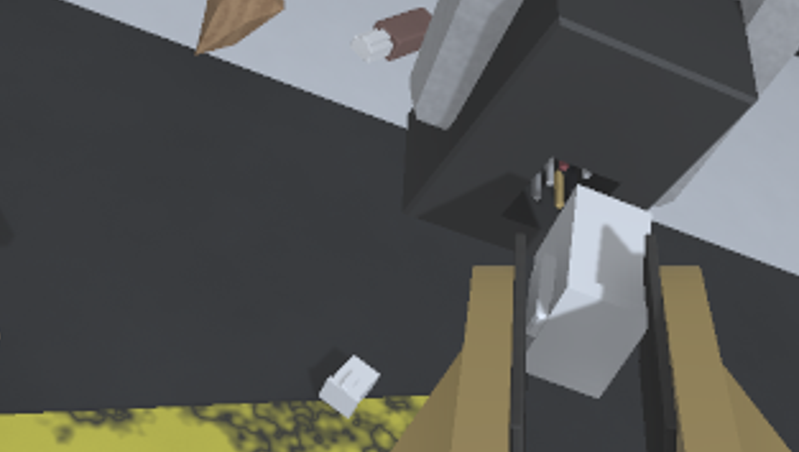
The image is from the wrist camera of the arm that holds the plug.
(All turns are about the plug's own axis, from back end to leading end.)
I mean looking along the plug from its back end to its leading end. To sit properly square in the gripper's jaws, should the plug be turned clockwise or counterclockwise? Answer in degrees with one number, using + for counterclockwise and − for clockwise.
+23
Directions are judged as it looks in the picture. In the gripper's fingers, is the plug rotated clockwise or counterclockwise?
clockwise
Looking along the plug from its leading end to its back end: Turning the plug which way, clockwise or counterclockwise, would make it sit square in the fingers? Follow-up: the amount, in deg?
23° clockwise
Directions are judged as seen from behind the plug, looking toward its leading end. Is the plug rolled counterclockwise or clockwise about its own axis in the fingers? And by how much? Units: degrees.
23° clockwise
